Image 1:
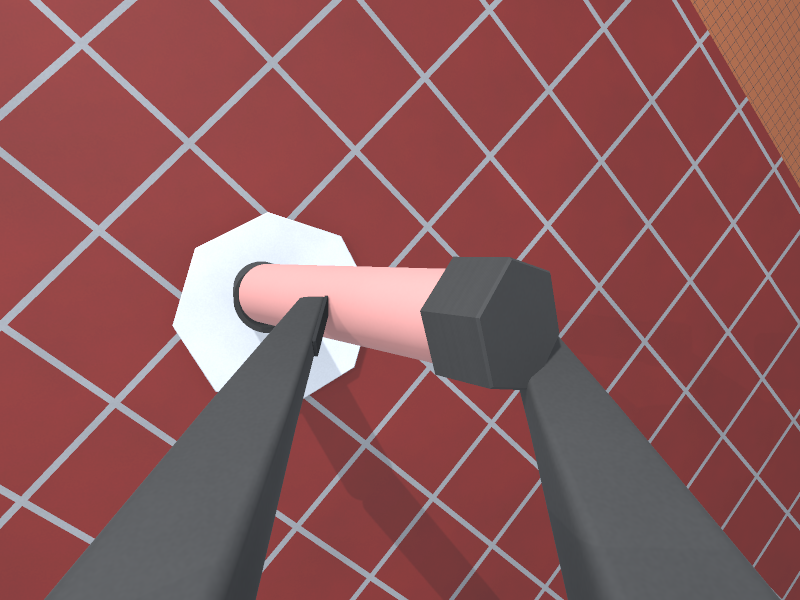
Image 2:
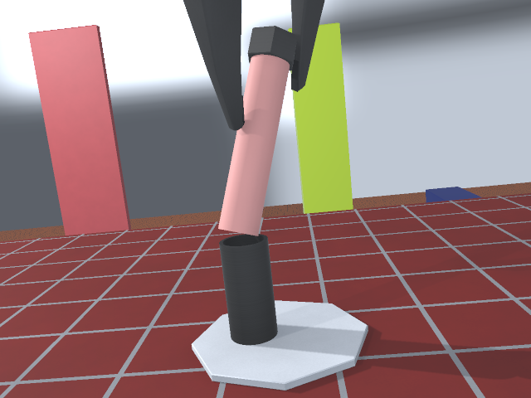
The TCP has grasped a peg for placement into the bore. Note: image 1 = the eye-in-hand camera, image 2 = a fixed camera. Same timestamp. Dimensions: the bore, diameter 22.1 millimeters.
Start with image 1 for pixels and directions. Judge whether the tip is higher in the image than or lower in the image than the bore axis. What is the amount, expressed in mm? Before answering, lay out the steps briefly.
Tip at (267, 293), bore at (270, 298)
Gap along the axis ≈ 4.1 mm
Pushed straight in, it lands at (266, 292)
Its miss has a component of 6.5 px toward the top of the picture
Scale that way ≈ 2.7 px/mm
Offset = 6.5 / 2.7 = 2.4 mm
Answer: 2.4 mm higher
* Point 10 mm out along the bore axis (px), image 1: (272, 301)
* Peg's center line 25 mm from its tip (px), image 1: (302, 298)
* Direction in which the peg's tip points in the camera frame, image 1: [-0.66, -0.07, 0.75]
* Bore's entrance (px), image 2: (243, 240)
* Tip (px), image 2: (238, 232)
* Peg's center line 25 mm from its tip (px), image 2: (247, 185)
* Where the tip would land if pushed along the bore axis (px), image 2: (239, 240)
